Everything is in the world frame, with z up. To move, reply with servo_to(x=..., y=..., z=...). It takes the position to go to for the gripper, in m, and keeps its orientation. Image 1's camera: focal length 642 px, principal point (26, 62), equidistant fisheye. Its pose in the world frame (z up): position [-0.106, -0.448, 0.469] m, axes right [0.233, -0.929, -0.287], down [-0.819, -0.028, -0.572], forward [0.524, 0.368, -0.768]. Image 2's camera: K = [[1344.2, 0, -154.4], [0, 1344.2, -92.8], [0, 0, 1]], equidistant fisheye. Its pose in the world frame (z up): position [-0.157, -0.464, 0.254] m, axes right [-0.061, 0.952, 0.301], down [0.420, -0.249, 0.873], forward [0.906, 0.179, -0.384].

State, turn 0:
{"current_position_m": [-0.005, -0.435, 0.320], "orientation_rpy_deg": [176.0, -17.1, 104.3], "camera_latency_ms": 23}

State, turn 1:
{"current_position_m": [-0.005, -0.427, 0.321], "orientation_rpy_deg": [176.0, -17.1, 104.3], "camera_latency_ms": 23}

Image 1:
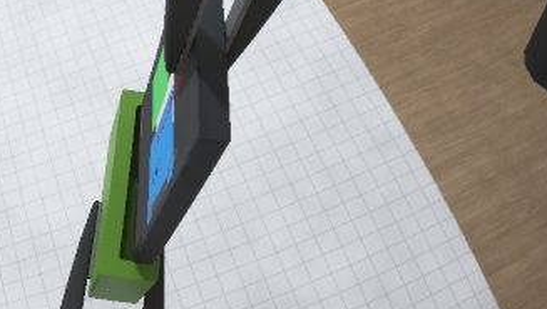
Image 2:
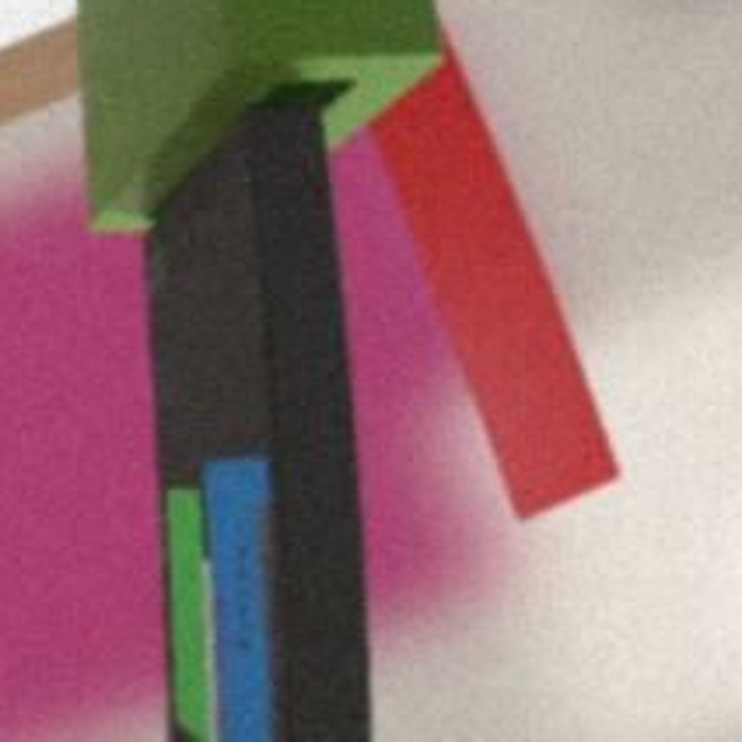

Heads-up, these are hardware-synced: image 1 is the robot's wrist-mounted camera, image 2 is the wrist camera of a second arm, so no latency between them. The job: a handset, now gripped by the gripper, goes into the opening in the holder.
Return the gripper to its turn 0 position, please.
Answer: servo_to(x=-0.005, y=-0.435, z=0.320)
